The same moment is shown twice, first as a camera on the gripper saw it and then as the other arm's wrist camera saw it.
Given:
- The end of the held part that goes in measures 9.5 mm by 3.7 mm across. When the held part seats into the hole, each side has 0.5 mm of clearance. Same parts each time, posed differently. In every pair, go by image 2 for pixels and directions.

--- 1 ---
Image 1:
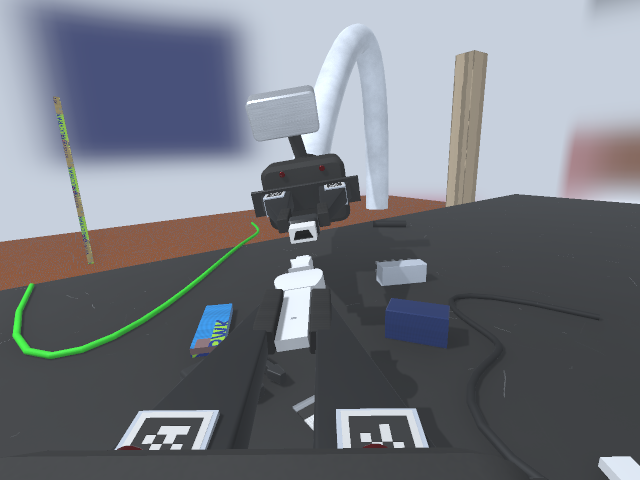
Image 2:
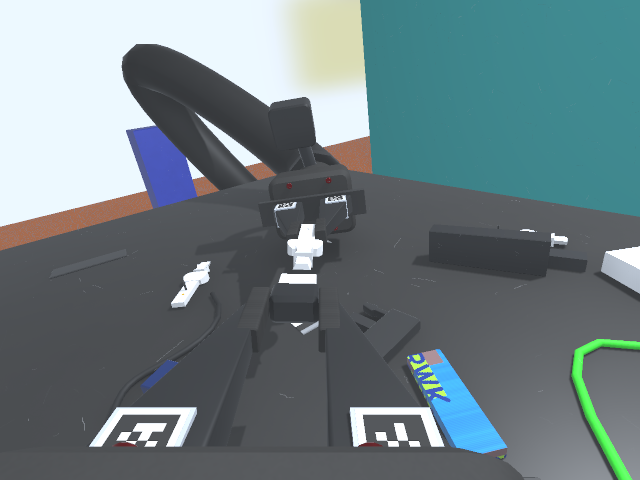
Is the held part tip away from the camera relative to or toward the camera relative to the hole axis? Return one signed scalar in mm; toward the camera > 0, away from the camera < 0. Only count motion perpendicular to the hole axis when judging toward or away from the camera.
-4.3

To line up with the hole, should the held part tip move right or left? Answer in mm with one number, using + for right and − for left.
0.2
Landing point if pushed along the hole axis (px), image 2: (296, 291)

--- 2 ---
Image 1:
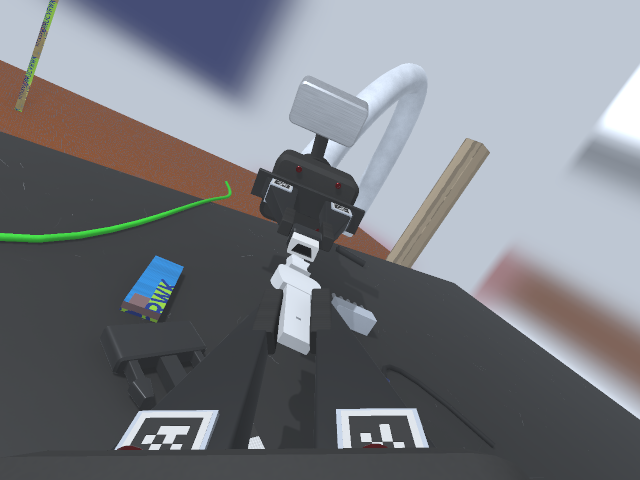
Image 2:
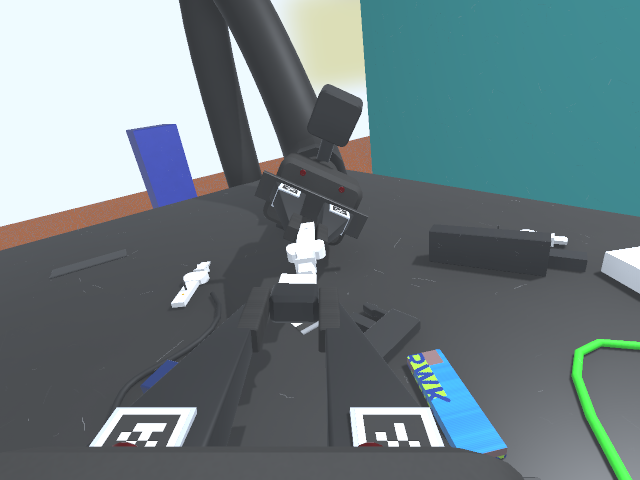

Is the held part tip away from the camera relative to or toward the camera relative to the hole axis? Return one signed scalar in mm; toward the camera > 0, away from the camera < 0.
-1.0

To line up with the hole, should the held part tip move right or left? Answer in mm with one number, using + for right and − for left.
-2.3
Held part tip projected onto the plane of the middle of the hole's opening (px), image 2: (303, 286)

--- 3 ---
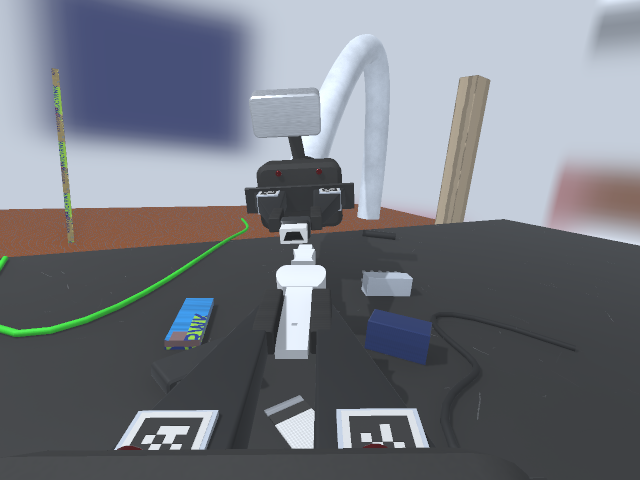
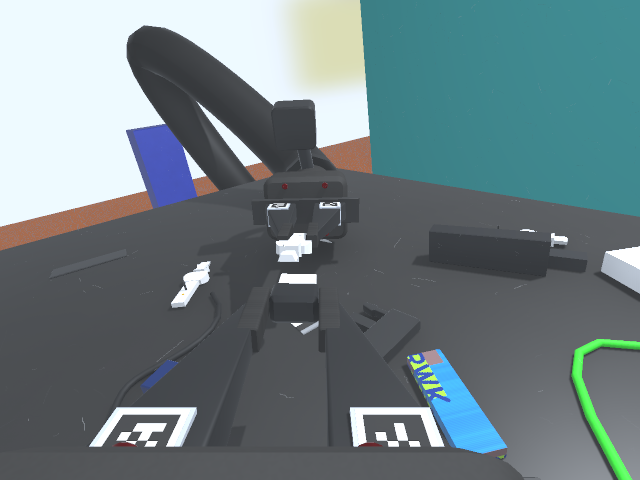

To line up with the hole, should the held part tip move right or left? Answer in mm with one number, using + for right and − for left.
8.6
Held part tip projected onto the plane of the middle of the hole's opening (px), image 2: (279, 279)
